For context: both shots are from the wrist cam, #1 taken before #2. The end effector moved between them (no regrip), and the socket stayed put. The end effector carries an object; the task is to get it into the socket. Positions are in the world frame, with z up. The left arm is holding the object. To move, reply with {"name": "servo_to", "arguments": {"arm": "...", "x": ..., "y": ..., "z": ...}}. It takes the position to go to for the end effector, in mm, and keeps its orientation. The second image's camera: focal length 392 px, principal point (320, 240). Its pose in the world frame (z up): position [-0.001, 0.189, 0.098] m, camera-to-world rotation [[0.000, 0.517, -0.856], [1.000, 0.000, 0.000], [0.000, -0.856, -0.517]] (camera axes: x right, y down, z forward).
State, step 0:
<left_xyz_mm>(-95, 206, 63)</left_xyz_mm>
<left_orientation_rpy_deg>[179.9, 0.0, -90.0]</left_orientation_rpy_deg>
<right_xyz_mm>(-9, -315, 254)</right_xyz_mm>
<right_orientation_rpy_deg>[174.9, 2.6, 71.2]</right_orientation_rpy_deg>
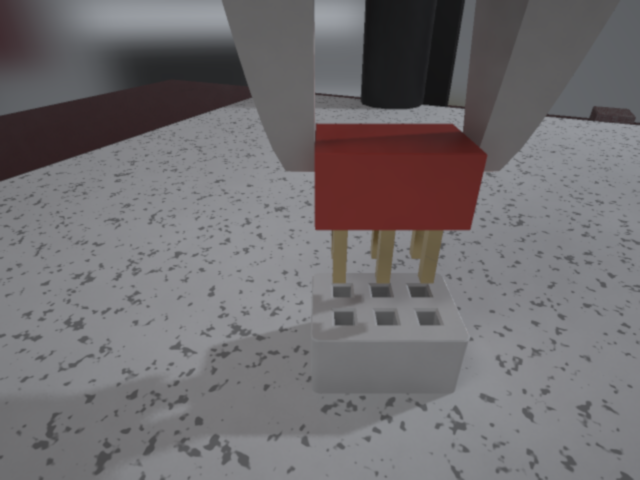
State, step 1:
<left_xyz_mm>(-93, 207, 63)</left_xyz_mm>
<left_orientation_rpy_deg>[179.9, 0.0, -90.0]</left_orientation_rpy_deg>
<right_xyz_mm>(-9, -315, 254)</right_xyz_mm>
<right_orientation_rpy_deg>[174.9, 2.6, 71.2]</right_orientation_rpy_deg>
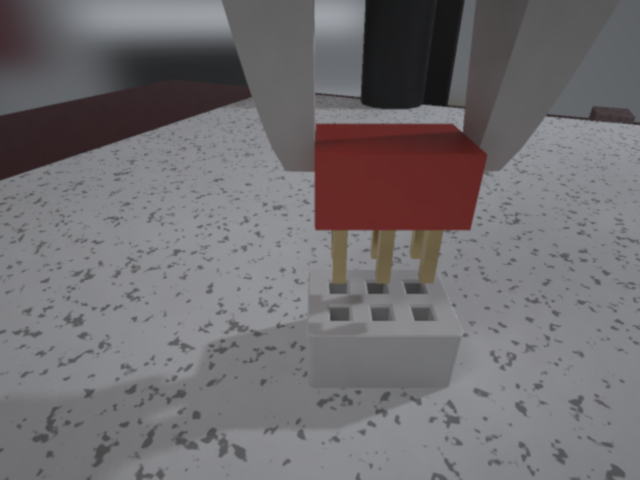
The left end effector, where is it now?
(-93, 207, 63)
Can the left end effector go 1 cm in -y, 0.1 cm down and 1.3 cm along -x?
{"name": "servo_to", "arguments": {"arm": "left", "x": -106, "y": 197, "z": 62}}
